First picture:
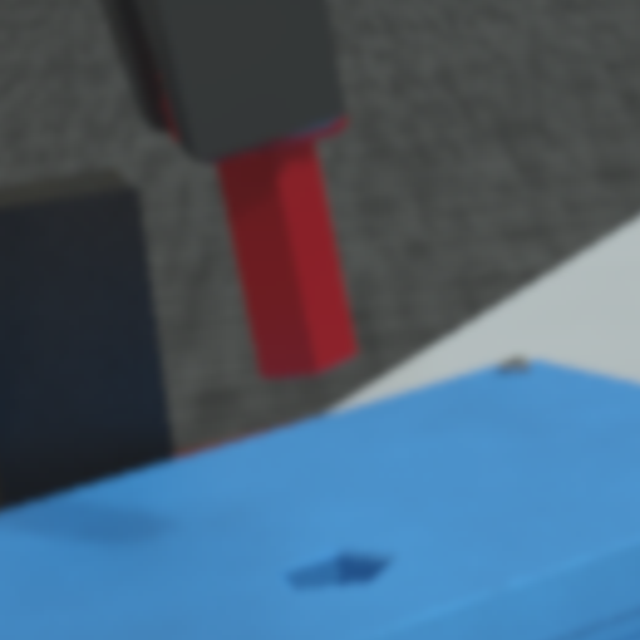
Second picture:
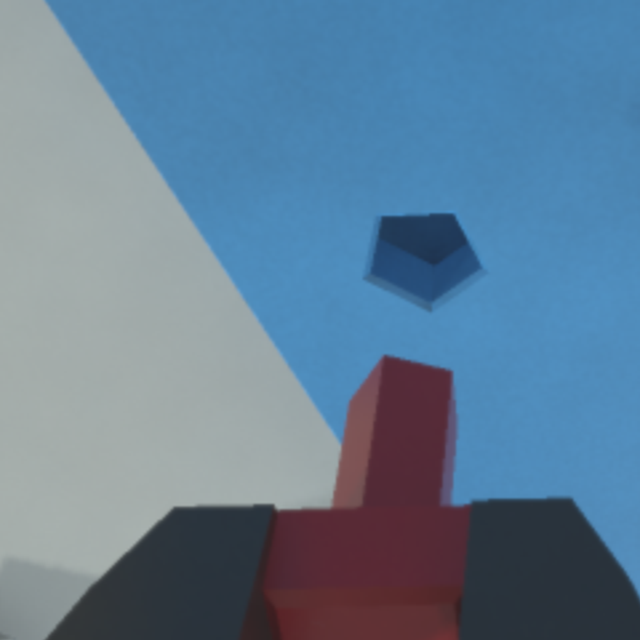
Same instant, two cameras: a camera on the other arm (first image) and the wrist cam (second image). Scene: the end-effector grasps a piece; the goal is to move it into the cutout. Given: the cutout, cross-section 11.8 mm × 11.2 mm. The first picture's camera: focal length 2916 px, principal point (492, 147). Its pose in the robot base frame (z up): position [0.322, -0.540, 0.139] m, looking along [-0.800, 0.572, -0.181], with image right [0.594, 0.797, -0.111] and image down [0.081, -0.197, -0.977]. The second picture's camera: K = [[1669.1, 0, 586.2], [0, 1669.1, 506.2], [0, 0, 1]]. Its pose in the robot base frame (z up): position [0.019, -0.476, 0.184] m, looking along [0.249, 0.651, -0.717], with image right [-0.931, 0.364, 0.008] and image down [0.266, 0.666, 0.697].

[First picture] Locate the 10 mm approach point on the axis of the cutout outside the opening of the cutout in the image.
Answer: (322, 477)

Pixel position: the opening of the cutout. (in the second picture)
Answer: (423, 258)

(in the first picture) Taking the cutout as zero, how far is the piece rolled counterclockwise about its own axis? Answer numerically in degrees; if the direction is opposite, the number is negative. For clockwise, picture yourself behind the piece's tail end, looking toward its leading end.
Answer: -20

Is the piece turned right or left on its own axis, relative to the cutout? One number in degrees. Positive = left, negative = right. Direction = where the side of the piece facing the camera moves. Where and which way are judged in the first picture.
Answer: 20

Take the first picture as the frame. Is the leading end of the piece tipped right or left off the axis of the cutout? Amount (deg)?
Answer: Right, 4 degrees

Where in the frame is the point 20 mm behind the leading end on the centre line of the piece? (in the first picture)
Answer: (268, 180)

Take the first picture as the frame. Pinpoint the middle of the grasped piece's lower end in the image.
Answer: (306, 366)

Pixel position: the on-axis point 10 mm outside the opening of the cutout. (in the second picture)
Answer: (417, 318)

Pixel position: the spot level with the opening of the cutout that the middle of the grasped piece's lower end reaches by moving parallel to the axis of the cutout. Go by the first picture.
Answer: (332, 569)

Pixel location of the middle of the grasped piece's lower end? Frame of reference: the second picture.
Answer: (408, 396)

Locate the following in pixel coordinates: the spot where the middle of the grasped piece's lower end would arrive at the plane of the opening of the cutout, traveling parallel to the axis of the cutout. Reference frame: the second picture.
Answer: (422, 257)

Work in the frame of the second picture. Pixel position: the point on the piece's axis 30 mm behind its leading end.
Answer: (380, 619)

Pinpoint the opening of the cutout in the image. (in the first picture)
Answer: (334, 568)
